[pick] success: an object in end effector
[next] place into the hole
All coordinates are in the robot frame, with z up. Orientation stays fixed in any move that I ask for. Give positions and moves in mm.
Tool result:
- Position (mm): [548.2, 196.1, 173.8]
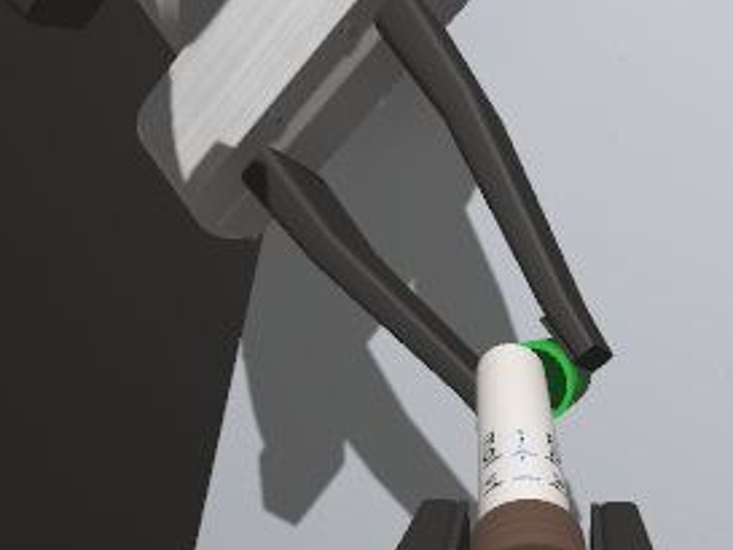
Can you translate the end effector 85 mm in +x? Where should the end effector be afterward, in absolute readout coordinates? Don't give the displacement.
[633.2, 196.1, 173.8]
